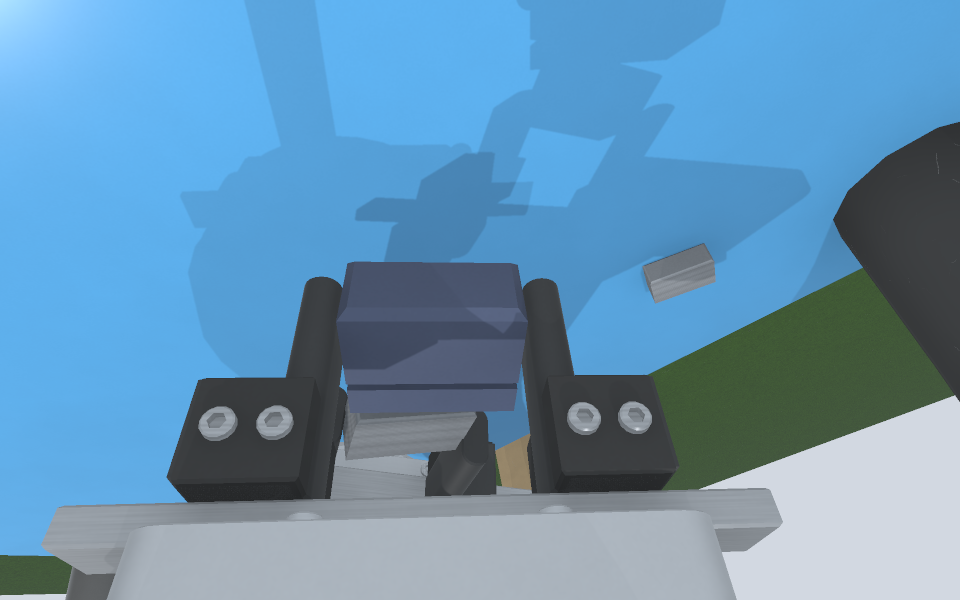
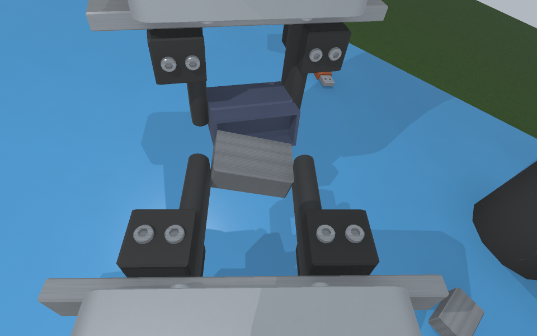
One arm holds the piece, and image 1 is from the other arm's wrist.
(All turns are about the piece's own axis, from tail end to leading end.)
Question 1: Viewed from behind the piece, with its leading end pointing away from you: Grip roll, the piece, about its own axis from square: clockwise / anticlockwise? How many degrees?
clockwise, 14°
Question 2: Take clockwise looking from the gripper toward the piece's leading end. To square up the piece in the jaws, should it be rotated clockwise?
no
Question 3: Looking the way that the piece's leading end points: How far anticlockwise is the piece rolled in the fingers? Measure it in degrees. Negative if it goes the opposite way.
-14
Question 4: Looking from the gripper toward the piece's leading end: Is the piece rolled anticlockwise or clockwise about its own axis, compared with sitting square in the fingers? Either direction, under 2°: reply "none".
clockwise
